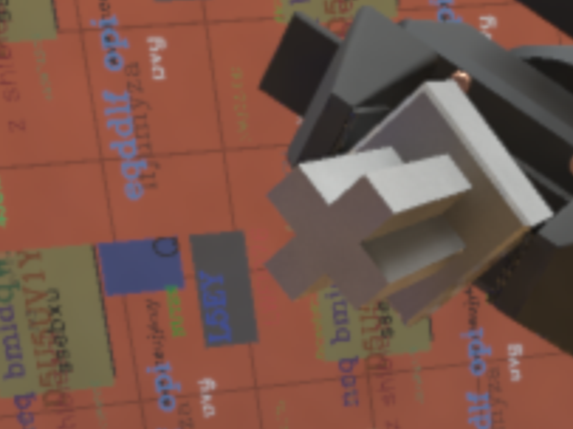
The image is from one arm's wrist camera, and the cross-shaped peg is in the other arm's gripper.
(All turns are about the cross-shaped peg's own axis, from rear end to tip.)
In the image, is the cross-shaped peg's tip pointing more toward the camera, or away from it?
Toward

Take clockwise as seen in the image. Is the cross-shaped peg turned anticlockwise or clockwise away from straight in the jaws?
Clockwise

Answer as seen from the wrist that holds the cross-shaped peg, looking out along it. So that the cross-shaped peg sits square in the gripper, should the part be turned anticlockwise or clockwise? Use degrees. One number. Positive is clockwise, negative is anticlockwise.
19
